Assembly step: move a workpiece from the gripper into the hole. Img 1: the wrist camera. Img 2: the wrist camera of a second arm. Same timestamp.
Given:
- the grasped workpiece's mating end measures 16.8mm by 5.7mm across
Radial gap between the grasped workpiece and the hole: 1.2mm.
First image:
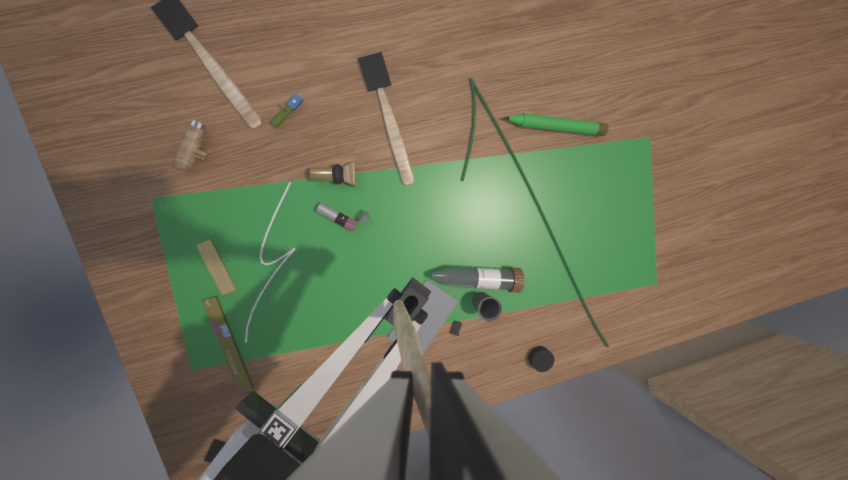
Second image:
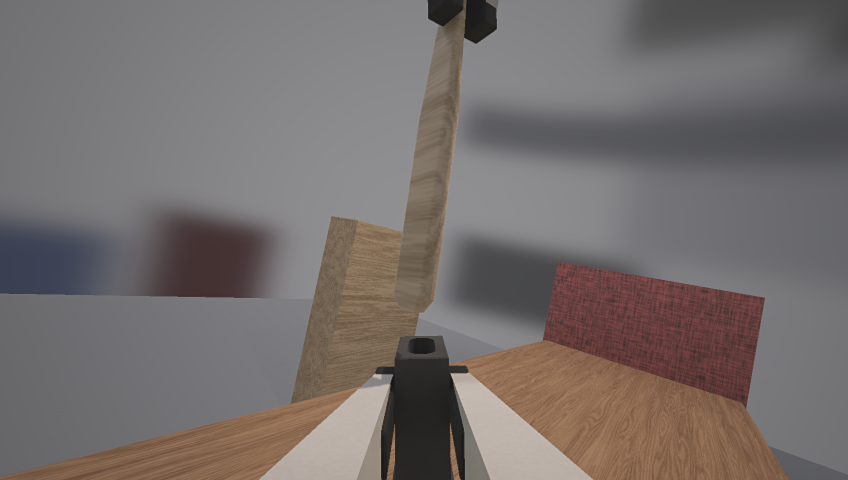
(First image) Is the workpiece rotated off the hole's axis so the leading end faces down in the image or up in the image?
Up
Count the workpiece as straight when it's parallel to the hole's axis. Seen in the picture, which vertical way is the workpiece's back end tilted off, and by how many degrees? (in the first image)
Down, 2°
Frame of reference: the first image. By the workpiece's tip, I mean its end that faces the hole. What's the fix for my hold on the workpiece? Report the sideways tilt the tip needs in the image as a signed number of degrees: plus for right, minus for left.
9°
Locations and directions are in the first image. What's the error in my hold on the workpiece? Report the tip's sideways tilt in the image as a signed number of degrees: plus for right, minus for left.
-9°
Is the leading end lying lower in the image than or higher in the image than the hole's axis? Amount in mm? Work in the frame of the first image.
0.3 mm lower
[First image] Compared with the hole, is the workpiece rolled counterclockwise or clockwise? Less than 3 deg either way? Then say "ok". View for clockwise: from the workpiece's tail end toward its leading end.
Counterclockwise
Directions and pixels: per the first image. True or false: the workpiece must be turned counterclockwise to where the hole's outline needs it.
False
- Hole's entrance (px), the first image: [406, 309]
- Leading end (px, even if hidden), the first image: [398, 313]
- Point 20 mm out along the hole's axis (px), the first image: [403, 315]
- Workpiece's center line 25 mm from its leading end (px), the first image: [401, 323]
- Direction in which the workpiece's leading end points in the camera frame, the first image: [-0.14, 0.00, 0.99]
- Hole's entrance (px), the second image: [421, 345]
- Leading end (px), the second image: [411, 309]
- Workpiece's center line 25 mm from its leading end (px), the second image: [422, 227]
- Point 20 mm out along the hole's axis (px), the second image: [420, 278]
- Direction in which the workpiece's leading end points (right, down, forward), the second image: [-0.14, 0.98, -0.12]
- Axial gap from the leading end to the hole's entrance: 11.0 mm
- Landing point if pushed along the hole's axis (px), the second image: [411, 347]
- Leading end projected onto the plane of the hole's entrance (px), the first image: [399, 309]
